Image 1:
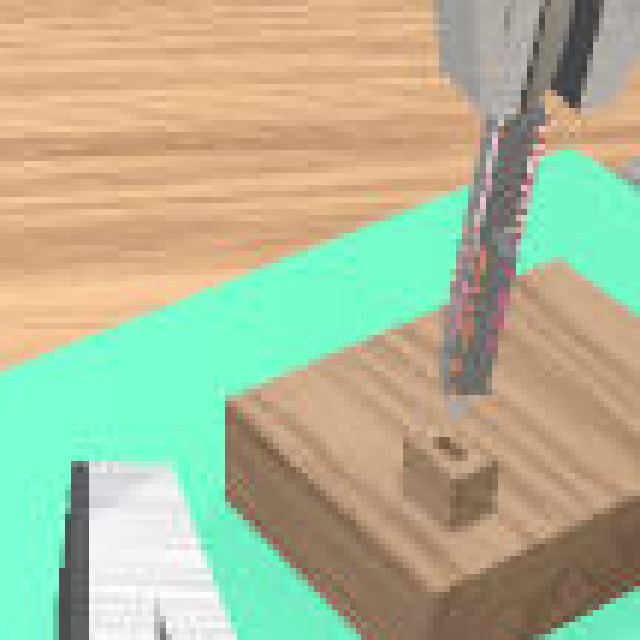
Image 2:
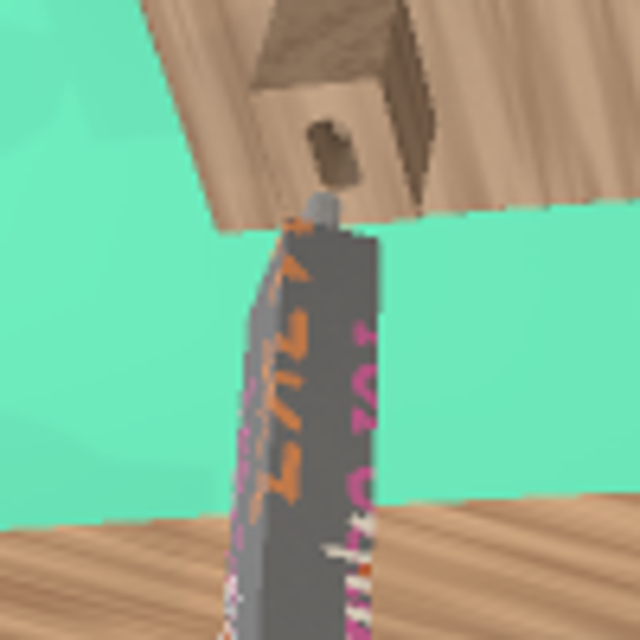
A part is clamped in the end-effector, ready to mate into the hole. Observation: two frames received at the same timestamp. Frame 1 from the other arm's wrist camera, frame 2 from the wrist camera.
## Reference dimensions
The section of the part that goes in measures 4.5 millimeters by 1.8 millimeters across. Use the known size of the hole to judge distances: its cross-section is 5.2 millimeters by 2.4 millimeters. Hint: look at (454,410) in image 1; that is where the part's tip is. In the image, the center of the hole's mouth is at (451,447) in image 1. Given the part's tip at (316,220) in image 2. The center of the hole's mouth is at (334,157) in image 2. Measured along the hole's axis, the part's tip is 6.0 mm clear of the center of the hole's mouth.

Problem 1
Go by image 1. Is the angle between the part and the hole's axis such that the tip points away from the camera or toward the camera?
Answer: Toward
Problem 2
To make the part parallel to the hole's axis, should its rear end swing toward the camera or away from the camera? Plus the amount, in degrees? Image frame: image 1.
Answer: Toward, 5 deg
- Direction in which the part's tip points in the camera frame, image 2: [-0.01, -0.78, 0.62]
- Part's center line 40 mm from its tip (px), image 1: (514,128)
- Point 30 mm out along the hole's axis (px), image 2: (244,539)
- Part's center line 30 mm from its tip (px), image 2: (294,621)
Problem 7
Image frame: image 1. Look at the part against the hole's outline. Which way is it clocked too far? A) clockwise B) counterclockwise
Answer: A
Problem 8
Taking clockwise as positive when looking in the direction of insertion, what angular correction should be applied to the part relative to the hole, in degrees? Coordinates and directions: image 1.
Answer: -30°
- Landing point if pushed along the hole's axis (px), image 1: (450,446)
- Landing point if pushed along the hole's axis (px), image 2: (333,154)
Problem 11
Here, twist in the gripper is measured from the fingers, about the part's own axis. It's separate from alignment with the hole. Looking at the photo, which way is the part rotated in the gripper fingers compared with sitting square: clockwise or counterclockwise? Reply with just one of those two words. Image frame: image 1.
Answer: clockwise
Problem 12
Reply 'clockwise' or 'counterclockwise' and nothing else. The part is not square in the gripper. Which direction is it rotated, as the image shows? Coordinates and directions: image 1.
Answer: clockwise
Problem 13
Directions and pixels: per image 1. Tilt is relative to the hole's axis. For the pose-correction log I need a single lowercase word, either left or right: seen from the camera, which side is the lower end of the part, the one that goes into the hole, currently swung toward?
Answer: left
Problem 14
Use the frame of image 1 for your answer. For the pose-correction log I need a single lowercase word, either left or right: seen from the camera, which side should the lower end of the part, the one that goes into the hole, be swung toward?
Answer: right
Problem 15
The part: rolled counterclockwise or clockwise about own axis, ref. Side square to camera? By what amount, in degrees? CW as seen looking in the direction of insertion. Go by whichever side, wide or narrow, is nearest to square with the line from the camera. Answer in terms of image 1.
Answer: Unclear from this view: somewhere between 4 deg counterclockwise and 65 deg counterclockwise. I'd look again from closer, or from another side.
